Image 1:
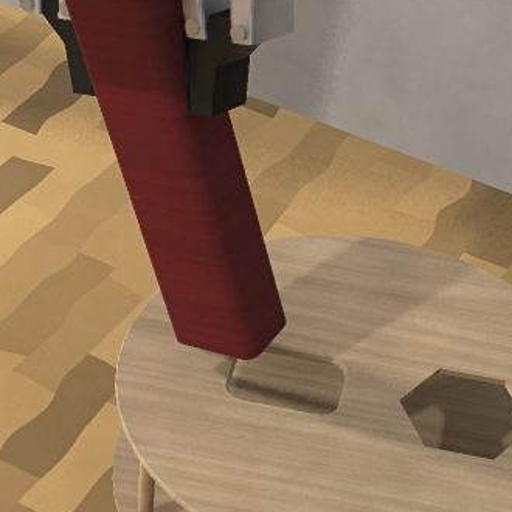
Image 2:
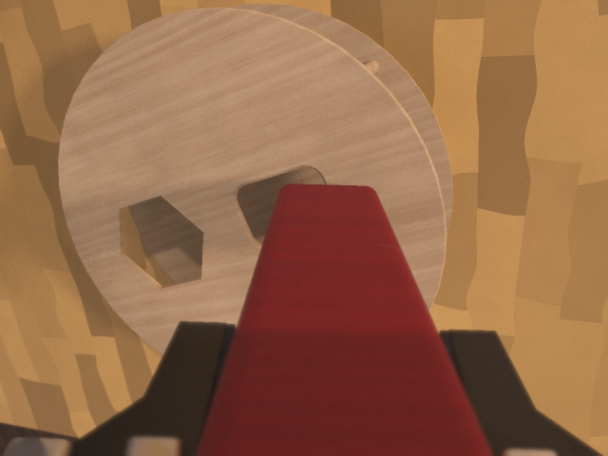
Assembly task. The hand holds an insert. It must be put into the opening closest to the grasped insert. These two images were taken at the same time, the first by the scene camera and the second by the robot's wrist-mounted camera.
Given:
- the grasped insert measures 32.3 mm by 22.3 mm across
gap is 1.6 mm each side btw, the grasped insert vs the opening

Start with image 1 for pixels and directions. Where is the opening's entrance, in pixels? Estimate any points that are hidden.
[287, 378]
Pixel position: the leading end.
[231, 329]
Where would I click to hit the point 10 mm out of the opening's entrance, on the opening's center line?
[290, 355]
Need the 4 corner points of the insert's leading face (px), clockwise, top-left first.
[210, 298], [291, 318], [253, 362], [171, 341]
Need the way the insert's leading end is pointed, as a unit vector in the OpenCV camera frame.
[0.20, 0.72, 0.67]
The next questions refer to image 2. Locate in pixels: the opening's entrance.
[284, 210]
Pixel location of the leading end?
[327, 218]
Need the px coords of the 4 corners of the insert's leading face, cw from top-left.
[277, 183], [379, 186], [374, 251], [277, 249]
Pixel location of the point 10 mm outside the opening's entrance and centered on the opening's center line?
[274, 220]
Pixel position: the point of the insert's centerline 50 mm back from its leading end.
[330, 278]
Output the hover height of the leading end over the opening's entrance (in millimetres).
14 mm
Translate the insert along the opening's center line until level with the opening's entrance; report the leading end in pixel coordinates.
[337, 203]
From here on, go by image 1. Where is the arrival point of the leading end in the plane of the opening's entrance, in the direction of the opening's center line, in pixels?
[228, 361]
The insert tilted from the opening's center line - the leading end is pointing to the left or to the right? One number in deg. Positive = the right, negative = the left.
17
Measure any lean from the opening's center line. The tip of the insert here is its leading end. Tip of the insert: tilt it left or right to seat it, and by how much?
Left by 17°
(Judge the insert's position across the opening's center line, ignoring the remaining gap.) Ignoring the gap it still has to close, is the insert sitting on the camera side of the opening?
No
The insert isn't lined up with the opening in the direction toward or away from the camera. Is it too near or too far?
Too far
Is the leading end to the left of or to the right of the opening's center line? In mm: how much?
Left, 20 mm
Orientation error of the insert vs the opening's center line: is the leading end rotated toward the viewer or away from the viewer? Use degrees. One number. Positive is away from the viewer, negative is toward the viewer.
-1
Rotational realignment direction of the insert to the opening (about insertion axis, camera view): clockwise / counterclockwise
counterclockwise
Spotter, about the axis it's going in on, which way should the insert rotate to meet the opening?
Counterclockwise
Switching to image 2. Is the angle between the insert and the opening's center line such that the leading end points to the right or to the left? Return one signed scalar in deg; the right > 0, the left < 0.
-16
